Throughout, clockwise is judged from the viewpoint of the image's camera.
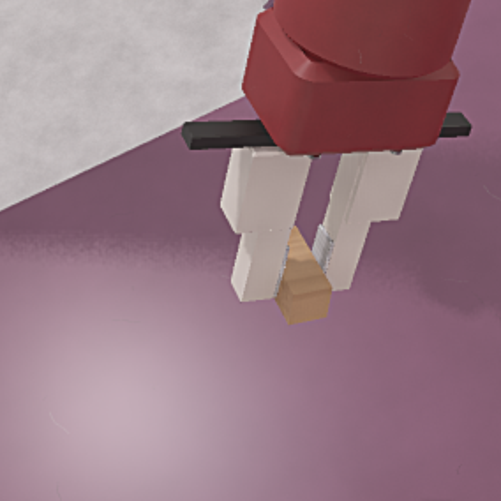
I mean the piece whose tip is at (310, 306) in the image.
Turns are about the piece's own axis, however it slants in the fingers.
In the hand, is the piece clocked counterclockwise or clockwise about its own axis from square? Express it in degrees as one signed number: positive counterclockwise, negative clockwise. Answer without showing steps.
6
